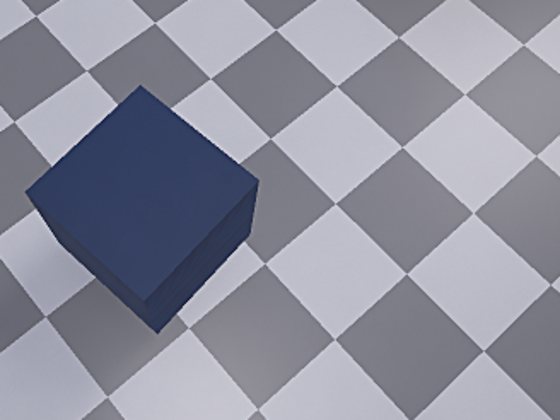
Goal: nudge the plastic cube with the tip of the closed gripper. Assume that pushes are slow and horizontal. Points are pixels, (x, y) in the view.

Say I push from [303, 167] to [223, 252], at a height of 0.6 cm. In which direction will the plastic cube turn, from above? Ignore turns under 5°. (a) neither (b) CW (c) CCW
b
